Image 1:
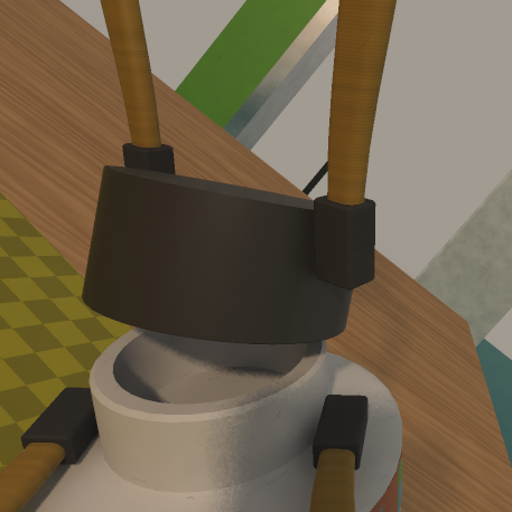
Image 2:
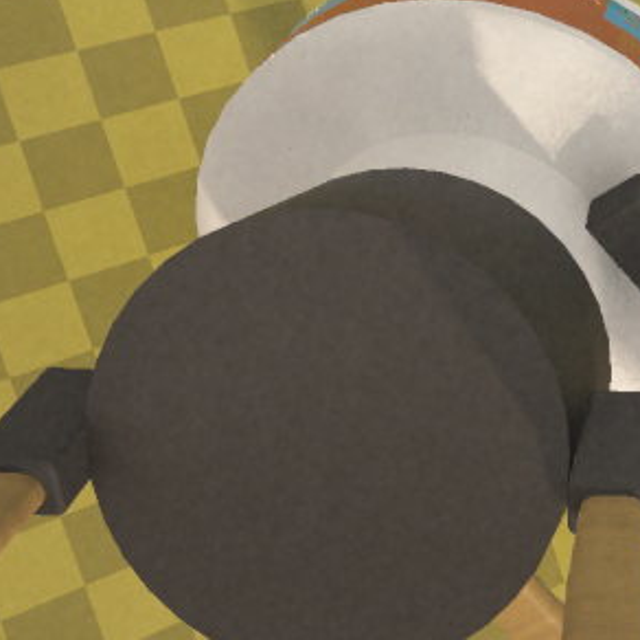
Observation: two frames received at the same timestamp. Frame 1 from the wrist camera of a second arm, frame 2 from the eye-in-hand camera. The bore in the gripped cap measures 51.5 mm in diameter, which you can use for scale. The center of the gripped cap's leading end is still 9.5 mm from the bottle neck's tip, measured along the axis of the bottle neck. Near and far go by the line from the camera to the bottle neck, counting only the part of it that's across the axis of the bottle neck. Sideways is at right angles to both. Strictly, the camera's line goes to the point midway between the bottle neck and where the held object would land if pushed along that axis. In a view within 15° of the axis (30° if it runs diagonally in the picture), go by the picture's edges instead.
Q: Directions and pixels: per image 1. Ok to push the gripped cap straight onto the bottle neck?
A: Not yet. Swing the gripped cap's tail end 15 degrees left and 13 degrees to the near side, pivoting on its leading end. Move the gripped cap 2.8 mm left and 1.7 mm to the near side. Then guide it straight on.
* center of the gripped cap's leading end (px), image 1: (223, 309)
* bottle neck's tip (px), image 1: (215, 350)
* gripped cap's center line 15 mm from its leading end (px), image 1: (235, 246)
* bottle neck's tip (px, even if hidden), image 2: (429, 344)
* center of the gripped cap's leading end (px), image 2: (409, 367)
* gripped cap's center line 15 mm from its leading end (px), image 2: (369, 407)
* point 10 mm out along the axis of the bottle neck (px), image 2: (410, 388)
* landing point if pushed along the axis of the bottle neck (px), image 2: (428, 326)
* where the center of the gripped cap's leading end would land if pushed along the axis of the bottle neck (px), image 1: (227, 345)
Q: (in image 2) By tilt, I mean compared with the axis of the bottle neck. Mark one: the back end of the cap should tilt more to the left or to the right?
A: right
